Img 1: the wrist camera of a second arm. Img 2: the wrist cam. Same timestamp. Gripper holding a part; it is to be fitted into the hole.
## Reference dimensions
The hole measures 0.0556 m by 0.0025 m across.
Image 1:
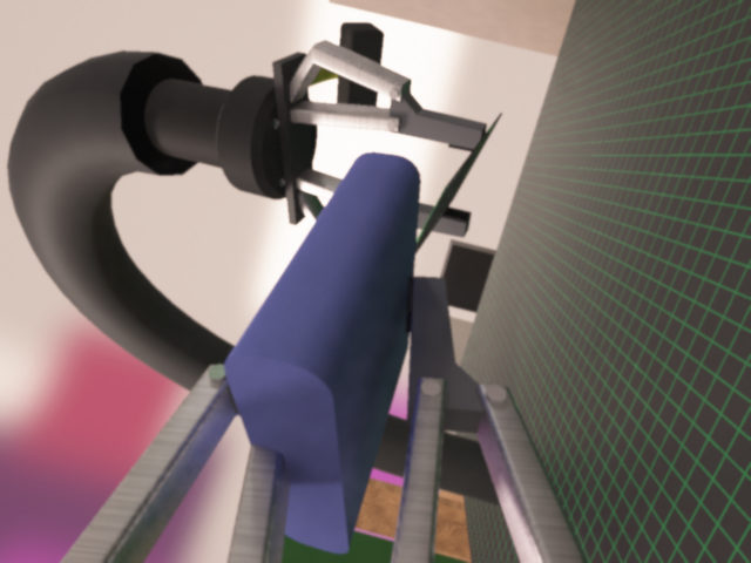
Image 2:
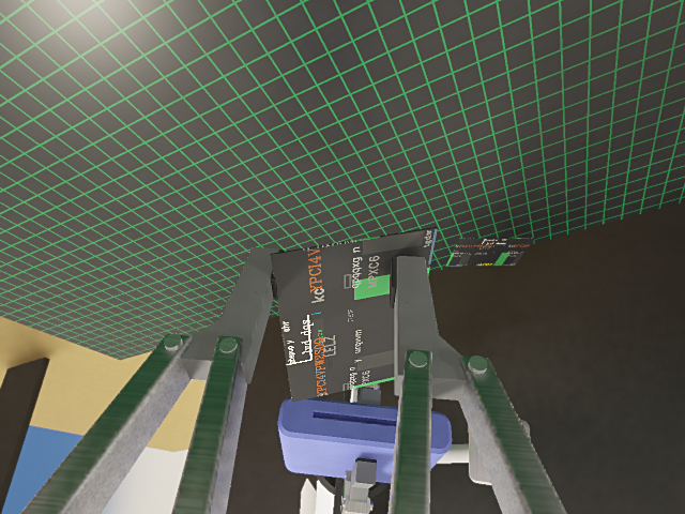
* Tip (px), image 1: (416, 242)
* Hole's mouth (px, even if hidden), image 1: (389, 265)
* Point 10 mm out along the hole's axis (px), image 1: (397, 247)
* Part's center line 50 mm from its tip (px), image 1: (454, 188)
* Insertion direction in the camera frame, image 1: [-0.27, 0.66, -0.70]
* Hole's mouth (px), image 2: (369, 420)
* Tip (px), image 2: (351, 388)
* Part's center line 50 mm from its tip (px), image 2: (354, 315)
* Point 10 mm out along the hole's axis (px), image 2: (371, 413)
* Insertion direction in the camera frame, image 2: [-0.05, 0.61, 0.79]
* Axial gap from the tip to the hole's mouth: 29 mm
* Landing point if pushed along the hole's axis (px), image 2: (347, 410)
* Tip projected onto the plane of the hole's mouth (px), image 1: (399, 291)

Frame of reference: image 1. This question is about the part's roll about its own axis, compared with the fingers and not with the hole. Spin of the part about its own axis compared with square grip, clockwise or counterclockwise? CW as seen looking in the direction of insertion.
Counterclockwise

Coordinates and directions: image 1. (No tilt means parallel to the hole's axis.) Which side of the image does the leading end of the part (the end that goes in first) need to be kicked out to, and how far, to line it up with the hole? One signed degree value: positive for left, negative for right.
-10°

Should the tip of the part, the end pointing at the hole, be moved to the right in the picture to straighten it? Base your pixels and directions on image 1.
Yes

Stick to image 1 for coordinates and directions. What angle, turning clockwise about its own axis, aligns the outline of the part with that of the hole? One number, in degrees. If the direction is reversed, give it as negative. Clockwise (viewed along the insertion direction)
19

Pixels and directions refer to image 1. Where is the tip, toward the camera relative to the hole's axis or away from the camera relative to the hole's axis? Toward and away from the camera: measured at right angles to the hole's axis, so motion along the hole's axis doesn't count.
Away

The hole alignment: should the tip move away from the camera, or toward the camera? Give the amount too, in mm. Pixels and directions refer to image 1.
Toward, 10 mm

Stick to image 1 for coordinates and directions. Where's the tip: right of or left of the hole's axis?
Right

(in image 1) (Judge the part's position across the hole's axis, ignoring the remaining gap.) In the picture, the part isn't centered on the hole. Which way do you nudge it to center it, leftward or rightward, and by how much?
Leftward, 6 mm

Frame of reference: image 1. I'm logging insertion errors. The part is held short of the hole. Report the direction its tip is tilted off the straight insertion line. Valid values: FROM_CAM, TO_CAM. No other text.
TO_CAM
